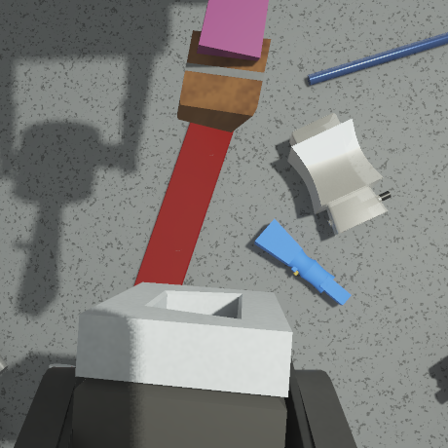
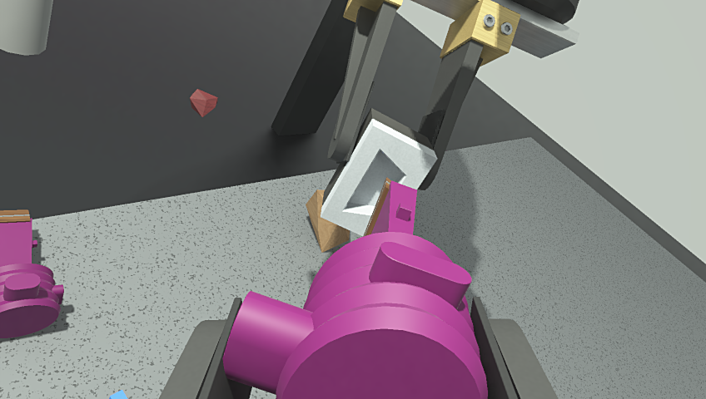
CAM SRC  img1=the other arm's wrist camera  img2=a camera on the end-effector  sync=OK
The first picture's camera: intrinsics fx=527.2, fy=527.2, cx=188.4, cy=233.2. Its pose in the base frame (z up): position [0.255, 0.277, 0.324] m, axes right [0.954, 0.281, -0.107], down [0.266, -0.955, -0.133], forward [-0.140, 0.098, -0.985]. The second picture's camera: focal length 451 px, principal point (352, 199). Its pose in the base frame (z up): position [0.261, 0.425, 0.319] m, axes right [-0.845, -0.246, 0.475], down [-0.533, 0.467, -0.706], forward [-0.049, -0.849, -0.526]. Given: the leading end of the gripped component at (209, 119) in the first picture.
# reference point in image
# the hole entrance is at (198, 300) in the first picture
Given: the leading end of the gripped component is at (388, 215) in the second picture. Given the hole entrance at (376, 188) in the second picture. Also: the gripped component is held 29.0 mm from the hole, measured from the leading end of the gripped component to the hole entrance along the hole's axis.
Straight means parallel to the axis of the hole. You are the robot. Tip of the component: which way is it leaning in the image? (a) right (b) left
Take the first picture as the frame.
b
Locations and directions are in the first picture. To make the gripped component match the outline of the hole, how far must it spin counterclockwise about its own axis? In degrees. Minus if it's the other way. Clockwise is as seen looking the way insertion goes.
-9.3
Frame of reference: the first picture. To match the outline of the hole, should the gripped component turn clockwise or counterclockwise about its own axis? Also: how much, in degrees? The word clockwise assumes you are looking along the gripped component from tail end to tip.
clockwise, 9.3°
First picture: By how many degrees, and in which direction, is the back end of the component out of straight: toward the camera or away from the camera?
3.9°, toward the camera
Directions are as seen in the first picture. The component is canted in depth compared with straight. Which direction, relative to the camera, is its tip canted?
Away from the camera
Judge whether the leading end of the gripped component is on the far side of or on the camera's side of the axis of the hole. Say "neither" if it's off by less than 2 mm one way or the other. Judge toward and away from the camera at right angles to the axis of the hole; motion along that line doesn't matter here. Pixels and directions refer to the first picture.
camera's side
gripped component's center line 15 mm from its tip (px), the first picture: (229, 21)
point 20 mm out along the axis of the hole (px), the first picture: (206, 180)
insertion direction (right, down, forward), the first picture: [-0.07, 1.00, 0.01]
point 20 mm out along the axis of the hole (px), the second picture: (379, 214)
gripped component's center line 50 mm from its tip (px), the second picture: (383, 305)
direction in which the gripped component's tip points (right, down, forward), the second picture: [0.09, -0.36, 0.93]
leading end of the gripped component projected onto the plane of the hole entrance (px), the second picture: (383, 177)
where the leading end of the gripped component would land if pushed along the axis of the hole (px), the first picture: (197, 305)
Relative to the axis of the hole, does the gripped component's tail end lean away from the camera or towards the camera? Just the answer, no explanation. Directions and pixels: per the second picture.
towards
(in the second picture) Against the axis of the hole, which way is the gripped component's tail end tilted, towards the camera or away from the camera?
towards
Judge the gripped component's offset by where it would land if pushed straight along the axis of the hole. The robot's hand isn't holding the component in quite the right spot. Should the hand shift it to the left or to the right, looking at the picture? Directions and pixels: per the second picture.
It should shift it to the left.
